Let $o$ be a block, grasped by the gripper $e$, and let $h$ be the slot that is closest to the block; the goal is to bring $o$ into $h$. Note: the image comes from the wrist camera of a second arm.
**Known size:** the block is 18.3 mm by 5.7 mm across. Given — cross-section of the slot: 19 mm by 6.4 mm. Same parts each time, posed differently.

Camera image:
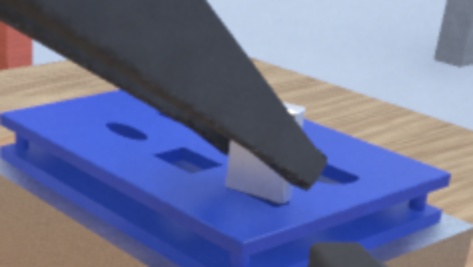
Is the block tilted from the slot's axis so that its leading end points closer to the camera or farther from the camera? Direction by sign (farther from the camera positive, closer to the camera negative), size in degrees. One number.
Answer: 0
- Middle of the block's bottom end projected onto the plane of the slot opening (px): (257, 193)
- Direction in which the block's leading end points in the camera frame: [-0.03, 0.87, 0.49]

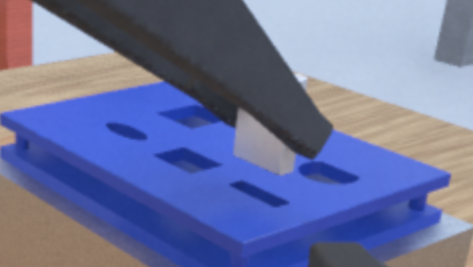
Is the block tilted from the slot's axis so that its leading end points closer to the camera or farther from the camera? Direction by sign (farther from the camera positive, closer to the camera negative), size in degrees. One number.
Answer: 0
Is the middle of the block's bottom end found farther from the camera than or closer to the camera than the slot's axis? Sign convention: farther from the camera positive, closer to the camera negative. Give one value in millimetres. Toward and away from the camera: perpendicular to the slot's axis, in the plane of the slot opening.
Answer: 0.0
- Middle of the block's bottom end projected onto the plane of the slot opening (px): (258, 193)
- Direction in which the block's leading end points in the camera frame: [-0.03, 0.87, 0.49]

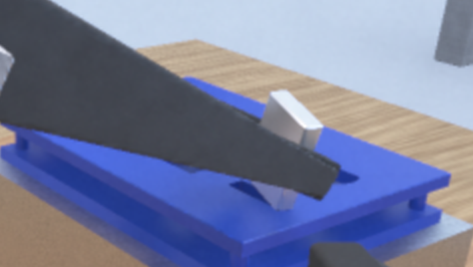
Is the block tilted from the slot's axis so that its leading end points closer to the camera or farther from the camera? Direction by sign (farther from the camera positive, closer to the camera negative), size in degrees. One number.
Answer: 9
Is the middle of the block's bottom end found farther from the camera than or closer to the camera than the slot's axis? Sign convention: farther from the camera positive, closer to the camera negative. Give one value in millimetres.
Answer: -3.0
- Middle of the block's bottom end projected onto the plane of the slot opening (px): (266, 198)
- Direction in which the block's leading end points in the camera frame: [-0.15, 0.76, 0.63]
